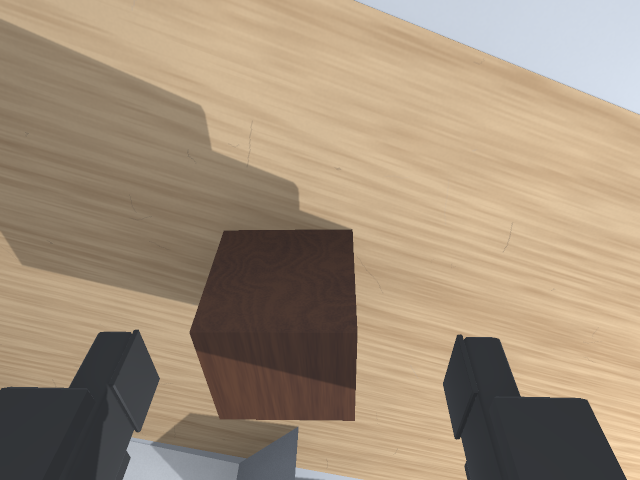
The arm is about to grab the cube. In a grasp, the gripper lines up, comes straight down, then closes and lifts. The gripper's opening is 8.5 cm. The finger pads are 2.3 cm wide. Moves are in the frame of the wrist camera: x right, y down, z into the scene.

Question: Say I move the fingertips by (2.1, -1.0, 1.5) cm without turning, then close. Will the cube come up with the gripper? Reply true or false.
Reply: false

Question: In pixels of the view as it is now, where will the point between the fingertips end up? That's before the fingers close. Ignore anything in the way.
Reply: (366, 314)
